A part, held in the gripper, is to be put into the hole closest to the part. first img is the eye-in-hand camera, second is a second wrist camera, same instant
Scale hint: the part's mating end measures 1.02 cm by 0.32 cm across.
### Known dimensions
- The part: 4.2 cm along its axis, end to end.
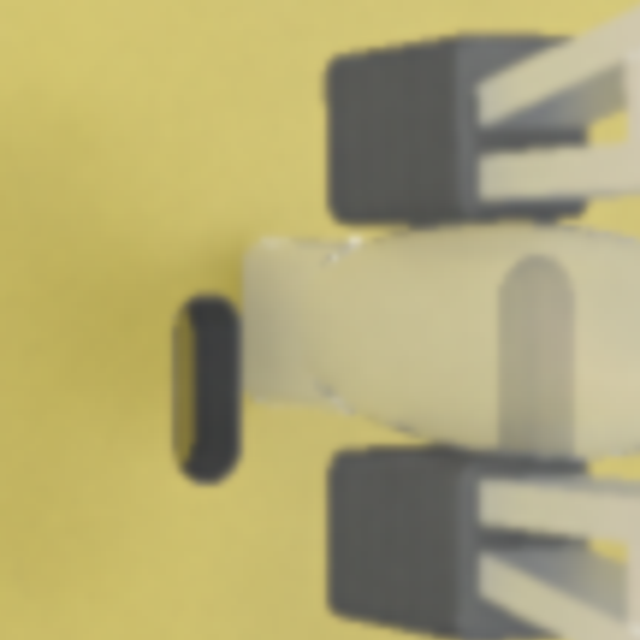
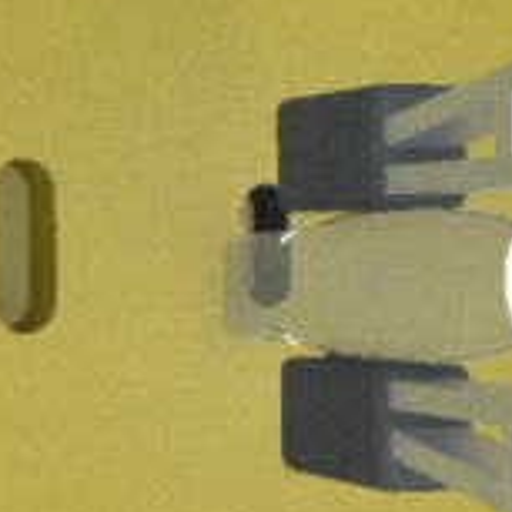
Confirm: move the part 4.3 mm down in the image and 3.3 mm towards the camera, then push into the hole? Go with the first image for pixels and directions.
Yes. It's already straight, so go ahead.
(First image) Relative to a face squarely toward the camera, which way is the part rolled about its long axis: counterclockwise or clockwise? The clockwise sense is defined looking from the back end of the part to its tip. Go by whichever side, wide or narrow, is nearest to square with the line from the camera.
counterclockwise
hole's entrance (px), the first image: (208, 389)
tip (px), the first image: (263, 321)
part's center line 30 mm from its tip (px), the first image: (559, 341)
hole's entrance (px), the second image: (267, 245)
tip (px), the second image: (238, 288)
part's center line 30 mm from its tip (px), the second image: (429, 285)
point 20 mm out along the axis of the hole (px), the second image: (394, 244)
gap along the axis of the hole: 0.7 mm
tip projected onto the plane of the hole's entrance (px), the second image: (235, 288)
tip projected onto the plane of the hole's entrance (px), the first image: (257, 321)
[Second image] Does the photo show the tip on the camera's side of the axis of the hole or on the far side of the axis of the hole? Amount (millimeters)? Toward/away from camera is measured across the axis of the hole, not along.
camera's side, 3.5 mm
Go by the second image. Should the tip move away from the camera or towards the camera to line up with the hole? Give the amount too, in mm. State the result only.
away, 3.5 mm
